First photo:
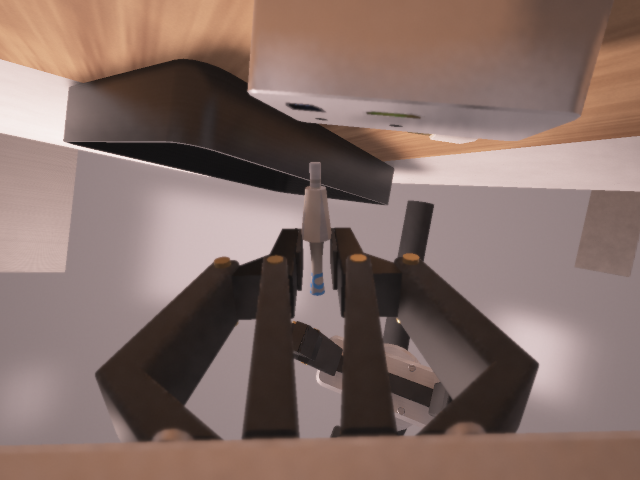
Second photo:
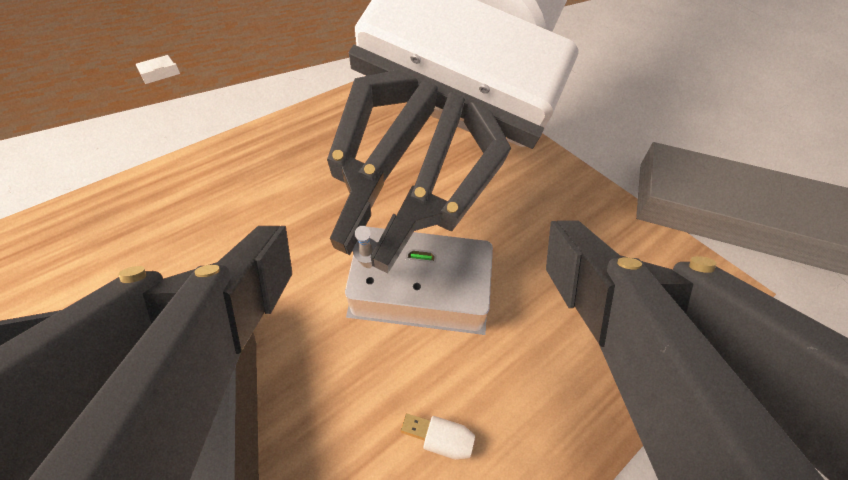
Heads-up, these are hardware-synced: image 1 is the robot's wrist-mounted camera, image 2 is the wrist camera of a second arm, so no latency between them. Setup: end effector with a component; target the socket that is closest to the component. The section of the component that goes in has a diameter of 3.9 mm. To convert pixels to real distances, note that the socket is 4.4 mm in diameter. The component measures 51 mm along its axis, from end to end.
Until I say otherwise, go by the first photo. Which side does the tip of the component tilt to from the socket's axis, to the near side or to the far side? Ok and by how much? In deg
10° to the near side

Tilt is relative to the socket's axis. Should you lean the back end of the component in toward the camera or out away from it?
toward

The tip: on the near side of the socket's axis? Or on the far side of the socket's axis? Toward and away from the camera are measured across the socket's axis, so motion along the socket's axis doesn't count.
Near side

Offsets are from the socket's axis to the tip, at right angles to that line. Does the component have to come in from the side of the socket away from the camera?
No

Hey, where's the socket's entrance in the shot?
[321, 119]

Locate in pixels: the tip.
[315, 162]

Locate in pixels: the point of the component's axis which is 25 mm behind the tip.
[316, 231]

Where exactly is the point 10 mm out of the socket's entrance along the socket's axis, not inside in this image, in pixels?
[317, 149]

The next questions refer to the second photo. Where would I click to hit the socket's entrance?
[370, 280]

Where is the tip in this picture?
[368, 264]

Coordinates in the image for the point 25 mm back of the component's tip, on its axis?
[366, 251]

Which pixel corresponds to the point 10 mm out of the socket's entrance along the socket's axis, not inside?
[368, 272]

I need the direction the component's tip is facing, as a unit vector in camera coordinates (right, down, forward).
[-0.07, 0.29, 0.95]

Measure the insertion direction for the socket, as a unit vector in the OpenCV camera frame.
[-0.02, 0.50, 0.87]

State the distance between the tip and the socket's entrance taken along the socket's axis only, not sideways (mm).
14

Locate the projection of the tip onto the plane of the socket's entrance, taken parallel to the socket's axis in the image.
[371, 277]

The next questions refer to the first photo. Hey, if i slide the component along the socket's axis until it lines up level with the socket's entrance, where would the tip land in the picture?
[320, 118]
